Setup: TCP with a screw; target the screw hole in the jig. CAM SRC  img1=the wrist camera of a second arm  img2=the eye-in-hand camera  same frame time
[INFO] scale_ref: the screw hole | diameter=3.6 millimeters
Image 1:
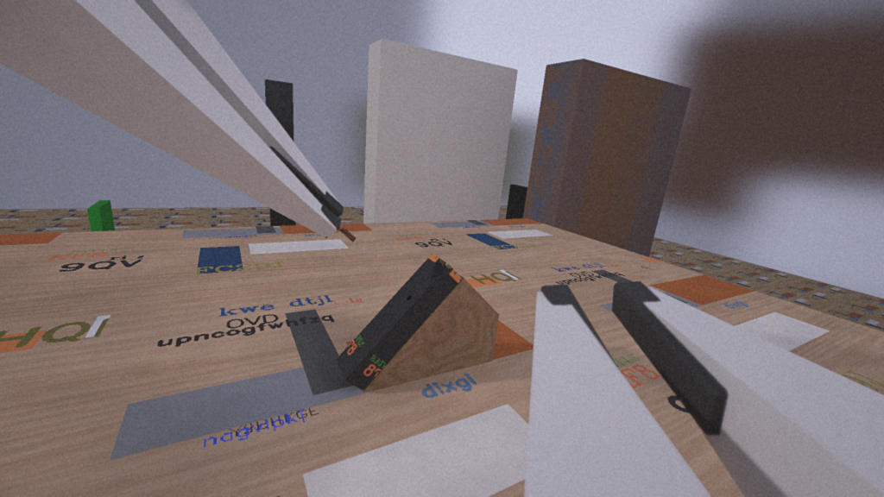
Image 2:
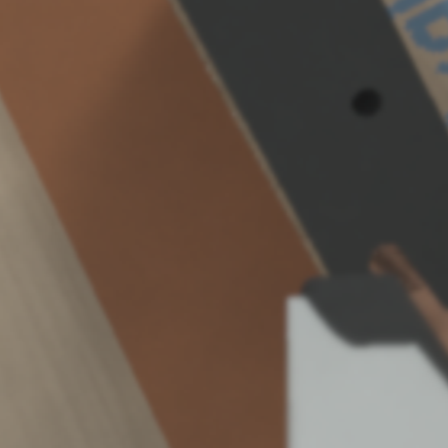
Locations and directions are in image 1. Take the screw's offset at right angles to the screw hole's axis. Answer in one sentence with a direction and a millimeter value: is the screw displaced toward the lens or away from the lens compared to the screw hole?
It is displaced 8.8 mm away from the lens.
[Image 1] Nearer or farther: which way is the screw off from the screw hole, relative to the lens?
Farther
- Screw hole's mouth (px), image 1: (409, 297)
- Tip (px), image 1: (354, 239)
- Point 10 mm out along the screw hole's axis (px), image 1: (397, 287)
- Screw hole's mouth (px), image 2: (367, 102)
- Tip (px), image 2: (386, 259)
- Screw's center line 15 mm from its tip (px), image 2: (439, 337)
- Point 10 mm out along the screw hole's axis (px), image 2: (390, 128)
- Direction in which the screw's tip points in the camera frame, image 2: [0.06, -0.33, 0.94]
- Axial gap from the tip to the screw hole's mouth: 43.3 mm
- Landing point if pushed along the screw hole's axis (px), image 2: (285, 114)
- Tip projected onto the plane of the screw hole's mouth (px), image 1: (407, 287)
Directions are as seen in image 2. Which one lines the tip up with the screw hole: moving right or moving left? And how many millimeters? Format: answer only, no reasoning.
Right, 9.4 mm
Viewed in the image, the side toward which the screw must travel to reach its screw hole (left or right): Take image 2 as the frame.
Right
